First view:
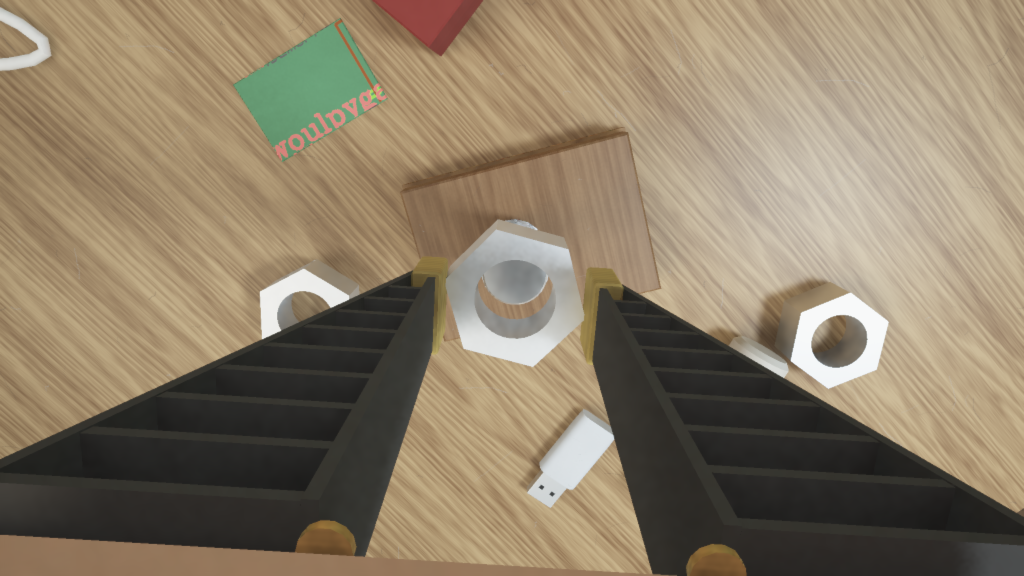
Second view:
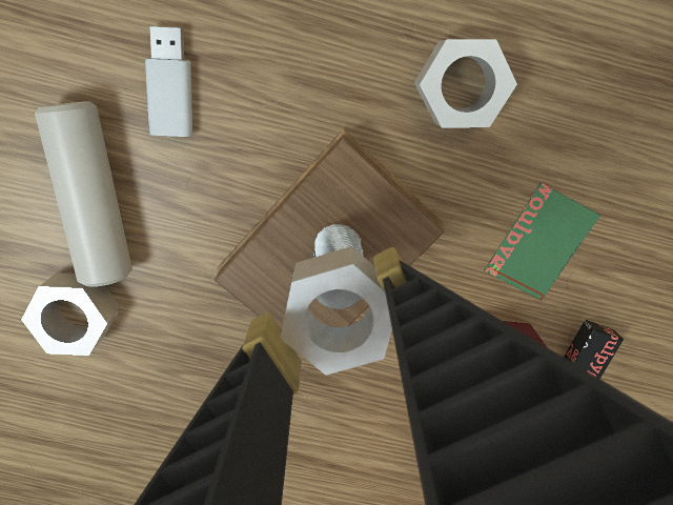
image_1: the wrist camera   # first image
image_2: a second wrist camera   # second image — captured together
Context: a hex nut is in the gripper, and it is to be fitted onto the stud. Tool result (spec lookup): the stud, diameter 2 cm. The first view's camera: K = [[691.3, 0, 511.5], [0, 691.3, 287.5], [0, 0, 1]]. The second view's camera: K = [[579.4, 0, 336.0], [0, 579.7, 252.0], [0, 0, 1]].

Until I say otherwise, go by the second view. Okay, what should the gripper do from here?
It's lined up and straight, so push it straight on.
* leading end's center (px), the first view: [515, 283]
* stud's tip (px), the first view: [514, 273]
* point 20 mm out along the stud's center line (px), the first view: [515, 291]
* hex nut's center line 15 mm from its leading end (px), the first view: [515, 297]
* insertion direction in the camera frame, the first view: [0.00, -0.25, 0.97]
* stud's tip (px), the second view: [338, 284]
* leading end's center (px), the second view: [338, 298]
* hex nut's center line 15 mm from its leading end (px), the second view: [338, 318]
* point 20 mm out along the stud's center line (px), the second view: [338, 308]
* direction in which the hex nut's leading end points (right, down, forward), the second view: [0.00, -0.32, 0.95]
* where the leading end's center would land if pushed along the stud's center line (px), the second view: [338, 284]
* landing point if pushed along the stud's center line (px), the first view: [515, 273]
